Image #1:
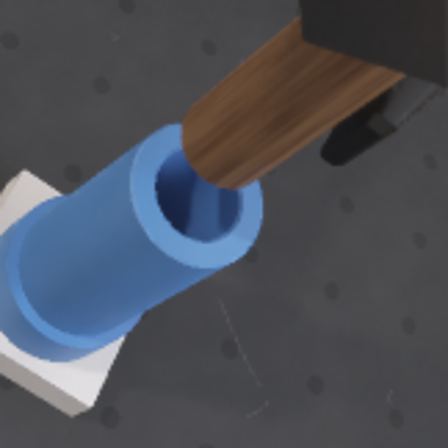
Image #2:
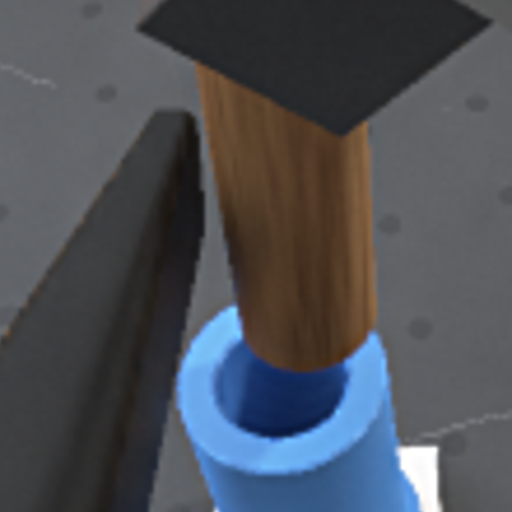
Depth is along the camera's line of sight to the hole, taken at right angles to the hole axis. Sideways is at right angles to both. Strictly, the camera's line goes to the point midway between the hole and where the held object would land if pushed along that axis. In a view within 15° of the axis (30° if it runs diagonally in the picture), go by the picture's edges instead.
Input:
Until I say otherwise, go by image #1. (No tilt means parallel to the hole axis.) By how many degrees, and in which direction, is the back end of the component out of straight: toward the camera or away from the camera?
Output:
3°, toward the camera

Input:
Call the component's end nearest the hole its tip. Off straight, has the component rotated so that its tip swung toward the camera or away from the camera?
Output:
Away from the camera

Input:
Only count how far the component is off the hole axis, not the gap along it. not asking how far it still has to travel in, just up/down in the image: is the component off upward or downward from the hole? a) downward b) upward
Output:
b

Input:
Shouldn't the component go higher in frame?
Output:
No

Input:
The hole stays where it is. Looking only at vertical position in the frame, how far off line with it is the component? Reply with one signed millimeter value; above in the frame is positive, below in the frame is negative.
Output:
+4 mm

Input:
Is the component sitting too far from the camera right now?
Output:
No

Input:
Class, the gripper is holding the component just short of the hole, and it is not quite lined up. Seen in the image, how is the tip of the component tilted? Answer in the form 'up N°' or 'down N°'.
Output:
down 2°
